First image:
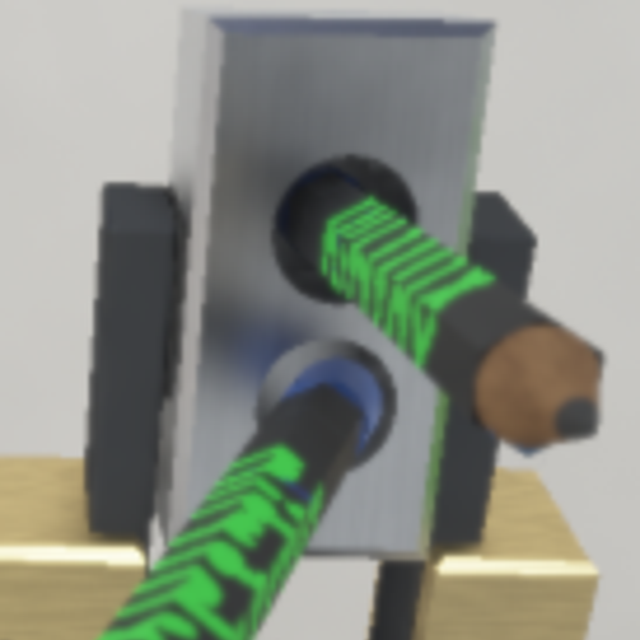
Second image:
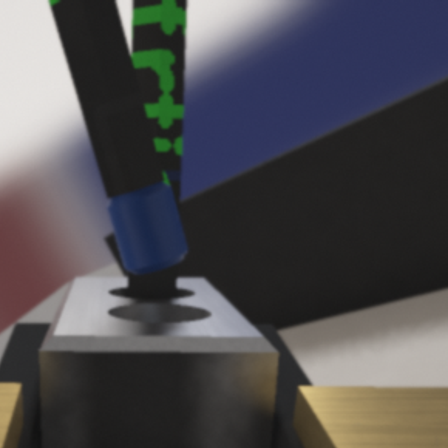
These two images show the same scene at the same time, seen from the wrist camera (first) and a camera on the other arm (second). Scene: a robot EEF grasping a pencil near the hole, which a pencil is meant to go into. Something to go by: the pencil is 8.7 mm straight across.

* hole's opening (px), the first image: (326, 409)
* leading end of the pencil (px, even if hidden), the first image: (336, 401)
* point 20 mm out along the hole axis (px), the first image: (361, 458)
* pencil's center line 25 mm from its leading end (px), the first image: (290, 471)
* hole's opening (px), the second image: (159, 312)
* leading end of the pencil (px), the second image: (158, 265)
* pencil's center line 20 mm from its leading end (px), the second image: (114, 111)
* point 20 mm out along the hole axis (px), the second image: (164, 153)
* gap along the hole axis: 5.9 mm
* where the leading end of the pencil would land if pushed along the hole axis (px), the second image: (156, 309)
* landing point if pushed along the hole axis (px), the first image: (326, 388)
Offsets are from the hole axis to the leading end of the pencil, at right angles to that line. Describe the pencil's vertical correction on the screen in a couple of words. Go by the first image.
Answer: Move it down
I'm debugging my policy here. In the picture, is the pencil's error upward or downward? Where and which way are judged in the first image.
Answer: Upward
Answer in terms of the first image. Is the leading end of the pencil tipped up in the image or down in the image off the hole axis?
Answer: up
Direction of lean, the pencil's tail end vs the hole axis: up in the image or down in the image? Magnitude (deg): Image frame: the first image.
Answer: 2 degrees down
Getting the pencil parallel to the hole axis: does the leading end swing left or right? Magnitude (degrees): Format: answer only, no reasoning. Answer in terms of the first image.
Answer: 18 degrees left
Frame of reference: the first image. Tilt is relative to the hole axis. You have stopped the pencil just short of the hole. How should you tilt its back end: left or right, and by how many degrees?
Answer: Right, 18°
